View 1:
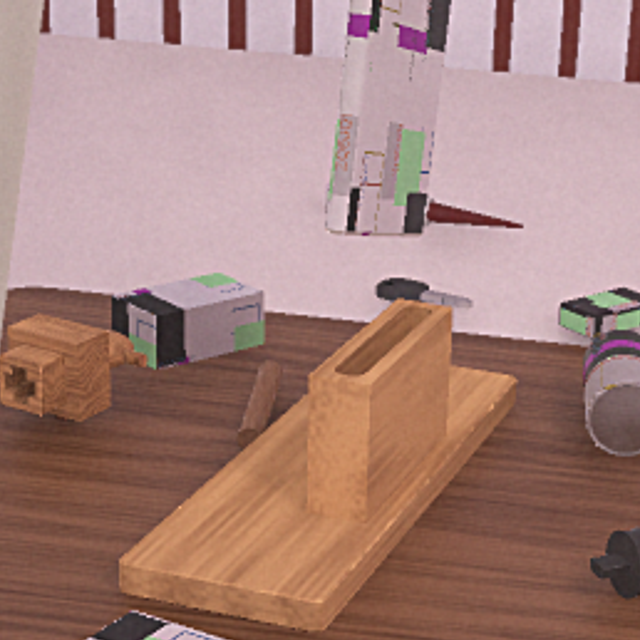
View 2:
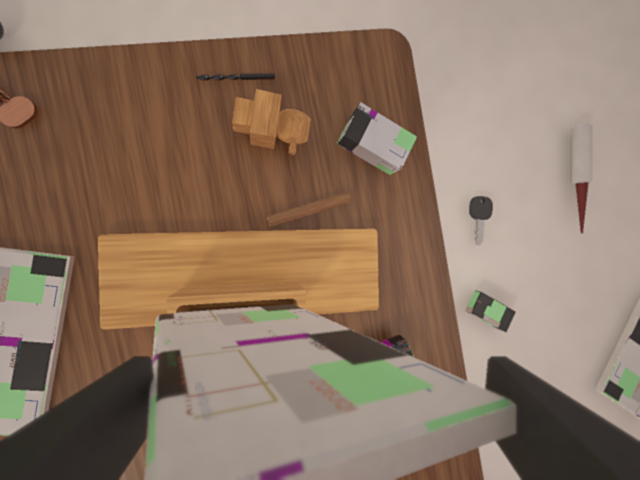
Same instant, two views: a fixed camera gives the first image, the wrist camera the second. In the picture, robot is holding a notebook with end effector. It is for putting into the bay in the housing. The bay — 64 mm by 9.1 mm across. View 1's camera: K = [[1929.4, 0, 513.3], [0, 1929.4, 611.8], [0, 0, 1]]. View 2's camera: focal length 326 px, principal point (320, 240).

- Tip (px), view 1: (375, 235)
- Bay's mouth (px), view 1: (385, 339)
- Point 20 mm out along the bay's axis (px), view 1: (387, 272)
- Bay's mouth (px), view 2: (239, 310)
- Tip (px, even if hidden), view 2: (233, 316)
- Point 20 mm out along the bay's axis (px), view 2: (236, 318)
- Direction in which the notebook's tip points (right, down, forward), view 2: [-0.44, 0.01, 0.90]
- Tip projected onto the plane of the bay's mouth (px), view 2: (237, 303)
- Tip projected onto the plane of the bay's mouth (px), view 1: (372, 338)
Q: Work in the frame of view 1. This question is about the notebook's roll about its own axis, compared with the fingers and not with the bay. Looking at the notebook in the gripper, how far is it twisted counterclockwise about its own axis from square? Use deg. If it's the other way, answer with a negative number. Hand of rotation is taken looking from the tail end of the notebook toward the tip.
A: -1
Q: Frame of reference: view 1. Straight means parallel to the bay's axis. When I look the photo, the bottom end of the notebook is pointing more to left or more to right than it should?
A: left
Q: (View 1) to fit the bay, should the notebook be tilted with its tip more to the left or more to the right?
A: right
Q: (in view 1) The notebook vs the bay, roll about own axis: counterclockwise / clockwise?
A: Clockwise
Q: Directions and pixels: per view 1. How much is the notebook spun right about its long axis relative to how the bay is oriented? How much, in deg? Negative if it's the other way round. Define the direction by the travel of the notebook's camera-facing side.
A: -2
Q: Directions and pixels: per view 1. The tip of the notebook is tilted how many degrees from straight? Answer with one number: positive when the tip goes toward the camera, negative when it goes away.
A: +14°
